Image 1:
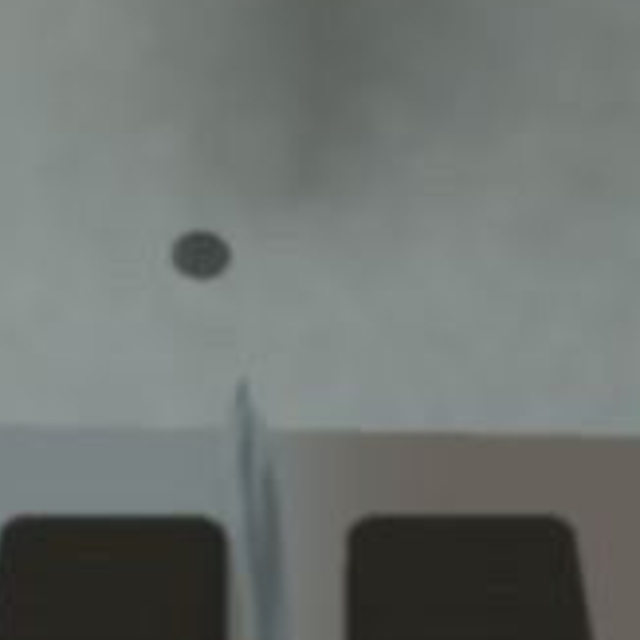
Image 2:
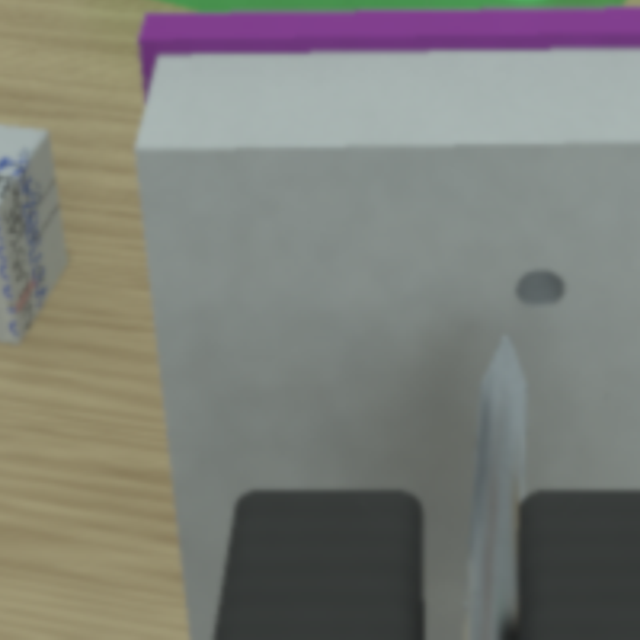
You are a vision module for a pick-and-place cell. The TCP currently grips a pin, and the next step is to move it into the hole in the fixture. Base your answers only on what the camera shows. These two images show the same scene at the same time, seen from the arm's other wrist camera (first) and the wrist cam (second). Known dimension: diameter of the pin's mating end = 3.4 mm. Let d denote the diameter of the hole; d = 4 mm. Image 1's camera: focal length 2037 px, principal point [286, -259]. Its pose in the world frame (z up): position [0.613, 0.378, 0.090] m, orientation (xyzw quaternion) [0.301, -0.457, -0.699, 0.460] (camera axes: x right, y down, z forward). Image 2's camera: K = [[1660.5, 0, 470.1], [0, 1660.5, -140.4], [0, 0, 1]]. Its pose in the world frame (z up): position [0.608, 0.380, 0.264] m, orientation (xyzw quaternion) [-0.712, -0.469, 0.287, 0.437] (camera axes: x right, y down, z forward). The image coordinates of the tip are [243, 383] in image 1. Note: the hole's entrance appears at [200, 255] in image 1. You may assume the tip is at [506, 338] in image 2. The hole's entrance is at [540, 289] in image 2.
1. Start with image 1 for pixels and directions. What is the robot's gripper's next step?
Tilt the pin's rear end 5 deg to the left, pivoting on its tip. Move the pin 3.3 mm to the left and 2.7 mm nearer to the camera. Then slide it straight in.
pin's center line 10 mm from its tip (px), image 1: [250, 502]
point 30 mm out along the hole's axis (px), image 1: [163, 626]
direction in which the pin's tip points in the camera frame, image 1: [-0.06, -0.39, 0.92]
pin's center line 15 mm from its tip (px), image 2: [497, 500]
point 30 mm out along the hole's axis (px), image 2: [569, 612]
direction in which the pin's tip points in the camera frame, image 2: [0.06, -0.46, 0.89]
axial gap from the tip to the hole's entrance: 8.5 mm
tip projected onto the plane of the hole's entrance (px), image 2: [501, 261]
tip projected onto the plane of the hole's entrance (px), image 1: [249, 292]

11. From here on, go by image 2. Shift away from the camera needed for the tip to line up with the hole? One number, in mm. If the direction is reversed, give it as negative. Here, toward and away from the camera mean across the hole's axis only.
+3.1

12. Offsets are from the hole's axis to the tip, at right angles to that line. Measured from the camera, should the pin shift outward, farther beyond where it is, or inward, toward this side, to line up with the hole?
Outward

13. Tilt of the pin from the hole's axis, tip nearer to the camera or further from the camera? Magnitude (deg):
0 deg
